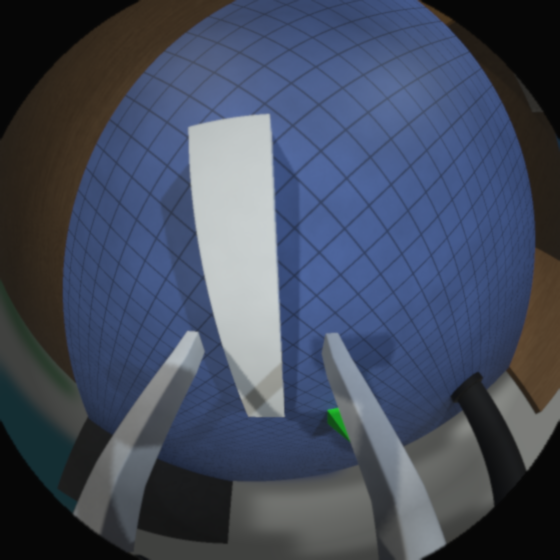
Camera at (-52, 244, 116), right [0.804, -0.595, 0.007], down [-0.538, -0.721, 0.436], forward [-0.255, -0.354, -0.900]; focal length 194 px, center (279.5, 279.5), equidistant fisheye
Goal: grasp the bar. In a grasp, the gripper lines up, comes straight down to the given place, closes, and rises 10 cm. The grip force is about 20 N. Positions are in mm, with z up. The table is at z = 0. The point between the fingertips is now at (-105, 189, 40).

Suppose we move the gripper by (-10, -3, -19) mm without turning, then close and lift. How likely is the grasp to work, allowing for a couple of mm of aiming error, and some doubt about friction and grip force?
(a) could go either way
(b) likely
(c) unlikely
b

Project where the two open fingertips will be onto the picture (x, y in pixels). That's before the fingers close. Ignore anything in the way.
(204, 332) and (307, 334)

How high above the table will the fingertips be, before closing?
21 mm

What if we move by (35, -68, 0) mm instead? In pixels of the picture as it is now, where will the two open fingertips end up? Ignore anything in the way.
(315, 379) and (402, 367)

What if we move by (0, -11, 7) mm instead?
(212, 362) and (334, 362)
